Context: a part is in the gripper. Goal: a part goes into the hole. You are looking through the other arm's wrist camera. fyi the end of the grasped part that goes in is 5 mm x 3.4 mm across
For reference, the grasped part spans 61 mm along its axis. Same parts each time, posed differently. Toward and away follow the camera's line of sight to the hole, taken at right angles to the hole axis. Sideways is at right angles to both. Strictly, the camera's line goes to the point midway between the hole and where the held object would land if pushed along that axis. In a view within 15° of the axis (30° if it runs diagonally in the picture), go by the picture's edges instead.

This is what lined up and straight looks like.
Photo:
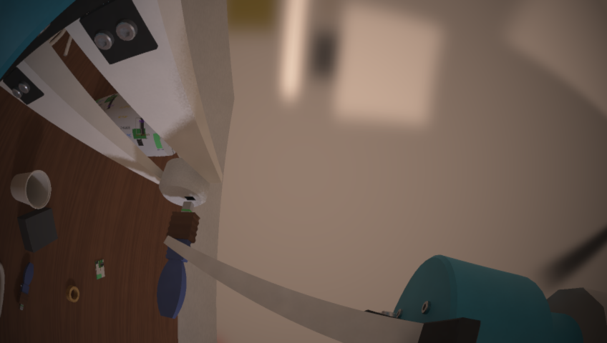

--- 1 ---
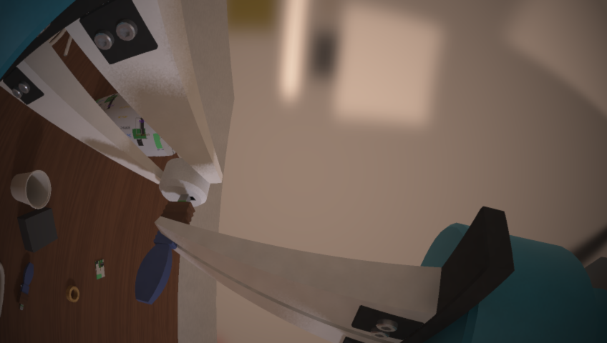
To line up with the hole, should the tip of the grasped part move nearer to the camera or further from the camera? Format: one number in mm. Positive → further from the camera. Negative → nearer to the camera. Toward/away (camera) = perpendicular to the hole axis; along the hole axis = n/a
2.1

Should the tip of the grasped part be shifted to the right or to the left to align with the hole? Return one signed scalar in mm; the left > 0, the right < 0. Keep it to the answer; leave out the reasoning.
-2.5

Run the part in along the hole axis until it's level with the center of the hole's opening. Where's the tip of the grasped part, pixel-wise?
(186,195)

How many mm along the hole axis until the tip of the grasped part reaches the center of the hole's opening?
0.6 mm

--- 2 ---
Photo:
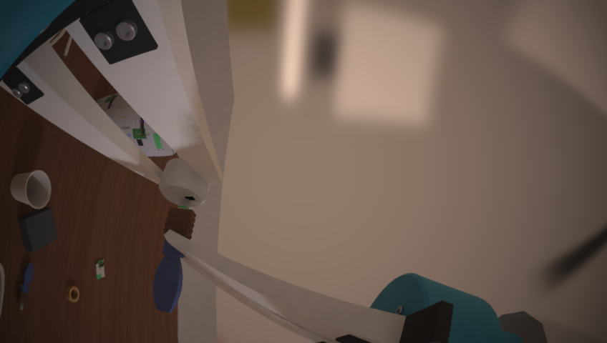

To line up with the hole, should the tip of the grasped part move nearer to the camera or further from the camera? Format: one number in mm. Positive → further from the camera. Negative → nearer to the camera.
-2.4

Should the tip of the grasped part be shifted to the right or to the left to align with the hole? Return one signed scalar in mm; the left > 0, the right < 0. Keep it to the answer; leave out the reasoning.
-2.2

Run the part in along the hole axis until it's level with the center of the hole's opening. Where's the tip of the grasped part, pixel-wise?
(186,199)

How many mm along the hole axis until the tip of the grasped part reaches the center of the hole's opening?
0.4 mm
